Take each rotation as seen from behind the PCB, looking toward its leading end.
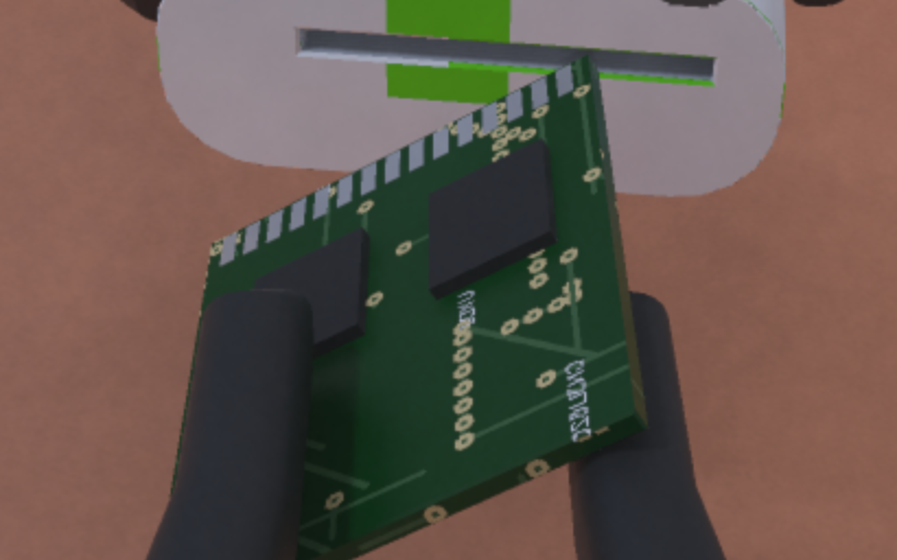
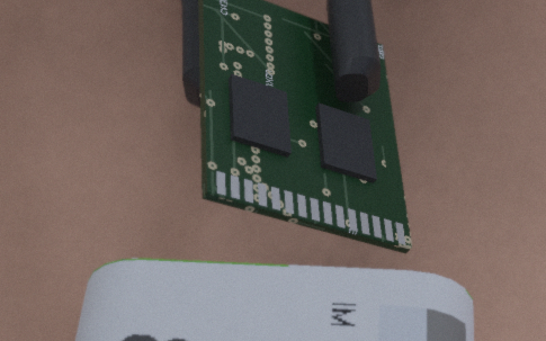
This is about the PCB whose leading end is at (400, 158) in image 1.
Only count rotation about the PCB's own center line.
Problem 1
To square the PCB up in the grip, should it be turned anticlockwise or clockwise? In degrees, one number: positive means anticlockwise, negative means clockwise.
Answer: -31
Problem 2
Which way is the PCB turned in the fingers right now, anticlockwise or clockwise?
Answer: anticlockwise
